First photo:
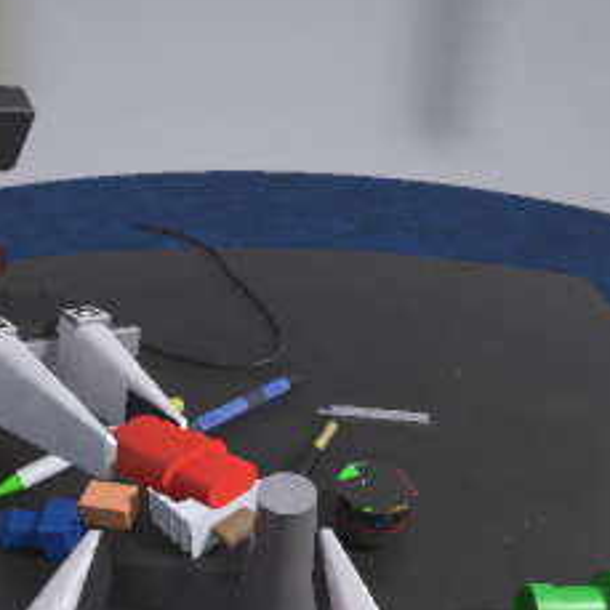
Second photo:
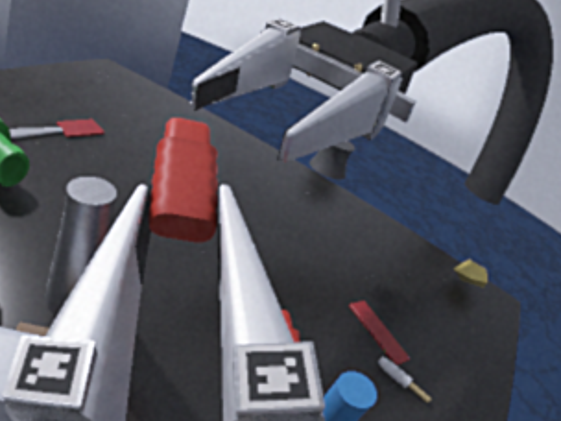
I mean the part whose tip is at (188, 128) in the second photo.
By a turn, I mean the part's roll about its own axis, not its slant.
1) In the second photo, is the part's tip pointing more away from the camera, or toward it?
Away
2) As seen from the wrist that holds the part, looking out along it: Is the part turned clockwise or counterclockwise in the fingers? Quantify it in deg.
15 deg clockwise
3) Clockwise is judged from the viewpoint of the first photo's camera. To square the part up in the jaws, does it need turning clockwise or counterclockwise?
Clockwise
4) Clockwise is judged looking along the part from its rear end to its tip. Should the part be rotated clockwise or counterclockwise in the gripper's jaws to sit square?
Counterclockwise
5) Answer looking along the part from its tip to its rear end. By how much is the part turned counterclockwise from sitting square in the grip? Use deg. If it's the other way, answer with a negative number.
15
